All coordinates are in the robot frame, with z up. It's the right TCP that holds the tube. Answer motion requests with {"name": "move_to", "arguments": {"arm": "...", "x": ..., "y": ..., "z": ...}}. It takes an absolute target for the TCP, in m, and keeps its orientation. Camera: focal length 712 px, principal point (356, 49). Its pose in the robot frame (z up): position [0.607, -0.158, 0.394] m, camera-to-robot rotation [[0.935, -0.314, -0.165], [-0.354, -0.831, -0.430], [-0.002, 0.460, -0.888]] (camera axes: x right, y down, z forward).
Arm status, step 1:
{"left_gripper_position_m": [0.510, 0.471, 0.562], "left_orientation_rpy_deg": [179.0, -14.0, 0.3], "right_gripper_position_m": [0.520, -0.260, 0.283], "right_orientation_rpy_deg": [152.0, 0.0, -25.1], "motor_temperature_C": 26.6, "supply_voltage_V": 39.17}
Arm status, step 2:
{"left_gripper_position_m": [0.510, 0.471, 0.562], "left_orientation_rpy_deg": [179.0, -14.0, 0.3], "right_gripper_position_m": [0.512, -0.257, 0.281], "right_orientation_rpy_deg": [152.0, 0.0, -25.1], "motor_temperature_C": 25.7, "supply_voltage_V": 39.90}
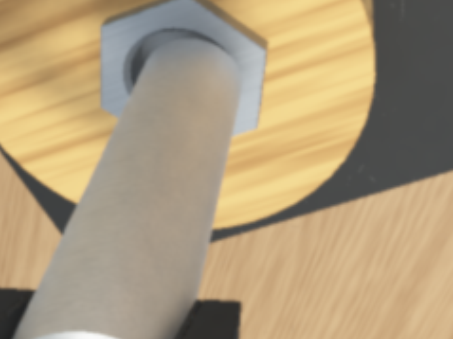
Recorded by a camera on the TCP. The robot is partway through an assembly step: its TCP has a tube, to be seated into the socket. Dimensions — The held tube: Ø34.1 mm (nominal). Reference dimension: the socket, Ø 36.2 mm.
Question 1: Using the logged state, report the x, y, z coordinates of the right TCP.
[0.512, -0.257, 0.281]

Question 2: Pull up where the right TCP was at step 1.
[0.520, -0.260, 0.283]

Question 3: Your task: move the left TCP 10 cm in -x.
{"name": "move_to", "arguments": {"arm": "left", "x": 0.410, "y": 0.471, "z": 0.562}}

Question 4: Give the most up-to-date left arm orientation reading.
[179.0, -14.0, 0.3]
